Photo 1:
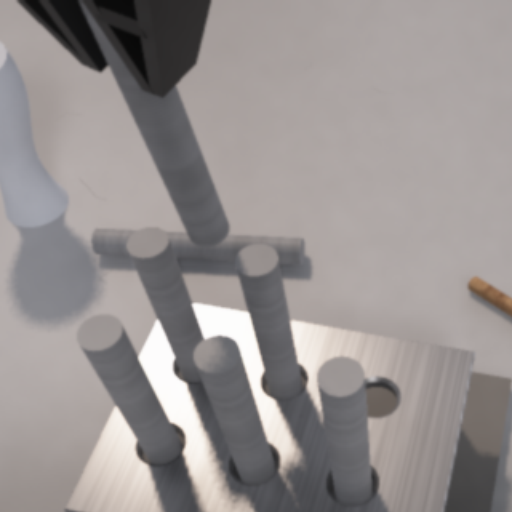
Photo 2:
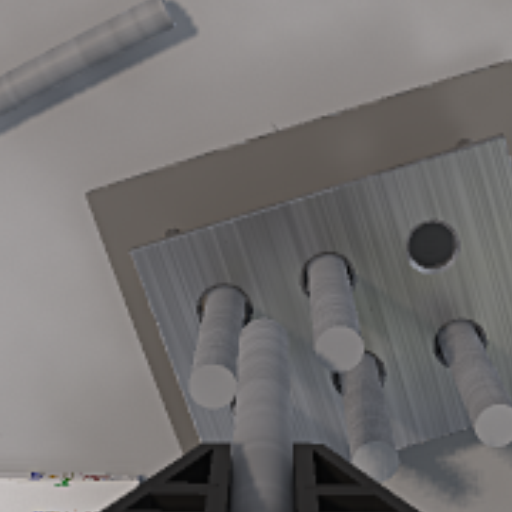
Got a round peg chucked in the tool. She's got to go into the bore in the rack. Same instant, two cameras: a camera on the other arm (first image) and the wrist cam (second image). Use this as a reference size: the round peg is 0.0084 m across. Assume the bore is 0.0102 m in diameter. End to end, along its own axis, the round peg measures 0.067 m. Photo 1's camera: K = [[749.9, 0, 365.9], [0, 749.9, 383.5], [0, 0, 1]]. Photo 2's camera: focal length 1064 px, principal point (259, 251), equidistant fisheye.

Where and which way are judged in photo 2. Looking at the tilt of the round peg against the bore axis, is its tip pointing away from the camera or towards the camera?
Towards
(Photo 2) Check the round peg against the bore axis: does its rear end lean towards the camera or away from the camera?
Away
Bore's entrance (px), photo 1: (376, 397)
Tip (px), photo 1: (209, 230)
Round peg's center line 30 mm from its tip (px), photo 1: (159, 114)
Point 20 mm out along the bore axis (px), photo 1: (374, 347)
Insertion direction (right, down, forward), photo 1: [0.03, 0.54, 0.84]
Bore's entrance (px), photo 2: (432, 247)
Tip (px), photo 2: (263, 340)
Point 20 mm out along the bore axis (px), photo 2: (447, 273)
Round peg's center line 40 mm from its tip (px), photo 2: (262, 469)
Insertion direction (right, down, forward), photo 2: [0.02, -0.26, 0.97]
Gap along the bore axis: 42.7 mm
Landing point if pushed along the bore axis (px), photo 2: (266, 271)
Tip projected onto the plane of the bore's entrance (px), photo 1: (245, 353)
